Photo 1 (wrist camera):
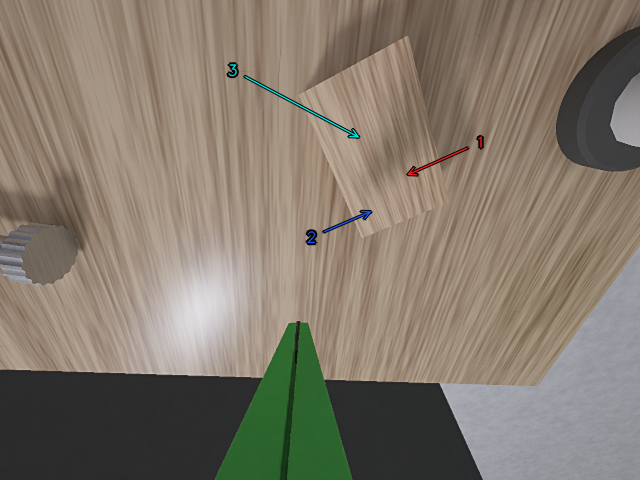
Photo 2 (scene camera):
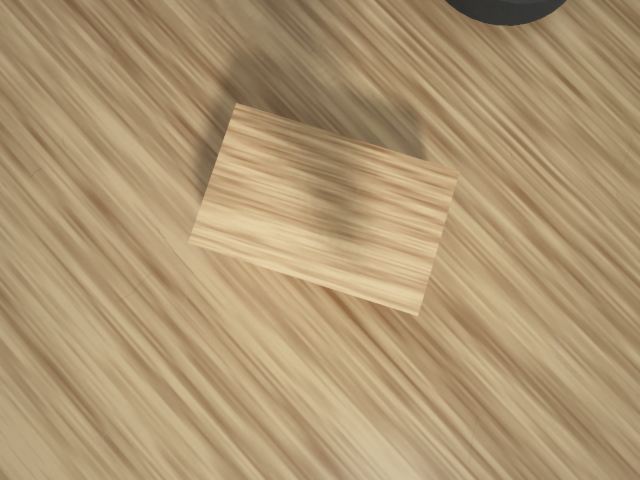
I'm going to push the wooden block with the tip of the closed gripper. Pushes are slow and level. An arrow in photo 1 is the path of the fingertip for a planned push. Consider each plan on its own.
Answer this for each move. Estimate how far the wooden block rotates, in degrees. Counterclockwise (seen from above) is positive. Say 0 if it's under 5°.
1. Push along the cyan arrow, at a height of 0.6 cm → -25
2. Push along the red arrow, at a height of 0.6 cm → -20
